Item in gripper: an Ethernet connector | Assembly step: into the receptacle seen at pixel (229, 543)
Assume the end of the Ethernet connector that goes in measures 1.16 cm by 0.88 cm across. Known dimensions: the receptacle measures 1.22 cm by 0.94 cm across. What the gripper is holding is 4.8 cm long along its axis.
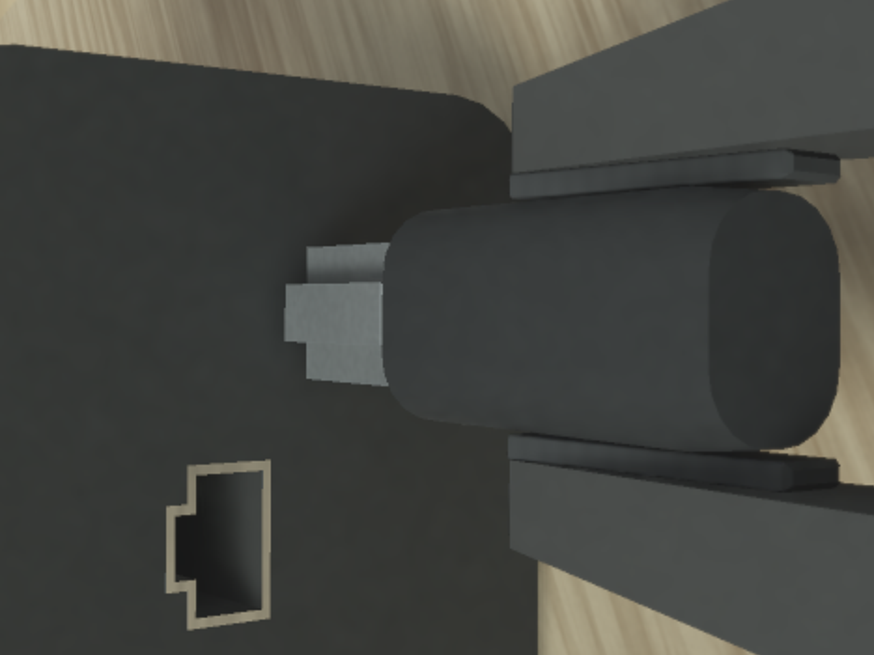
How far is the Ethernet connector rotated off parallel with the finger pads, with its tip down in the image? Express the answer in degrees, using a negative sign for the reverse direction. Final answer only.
0
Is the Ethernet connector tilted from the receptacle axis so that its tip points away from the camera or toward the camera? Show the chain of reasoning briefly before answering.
Tip at (336, 313)
30 mm back along its center line: (568, 316)
If it were straight, that would be at (612, 317)
The difference has a component of 40.0 px toward the camera
At about 9.46 px/mm, that's 40.0 / 9.46 = 4.2 mm
Its back end leans asin(4.2 / 30) = 8° that way, so its tip points away from the camera
So: Away
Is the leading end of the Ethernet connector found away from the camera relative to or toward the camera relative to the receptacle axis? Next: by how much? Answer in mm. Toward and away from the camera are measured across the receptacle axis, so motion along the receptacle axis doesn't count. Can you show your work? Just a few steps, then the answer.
Tip at (336, 313), receptacle at (229, 543)
Gap along the axis ≈ 1.9 mm
Pushed straight in, it lands at (323, 313)
Its miss has a component of 68.5 px away from the camera
Scale that way ≈ 8.85 px/mm
Offset = 68.5 / 8.85 = 7.7 mm
So: 7.7 mm away
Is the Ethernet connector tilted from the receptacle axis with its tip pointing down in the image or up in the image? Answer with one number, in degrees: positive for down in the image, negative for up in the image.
-1
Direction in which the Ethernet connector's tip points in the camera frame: [-0.42, 0.02, 0.91]
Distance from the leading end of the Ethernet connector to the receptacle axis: 22.5 mm
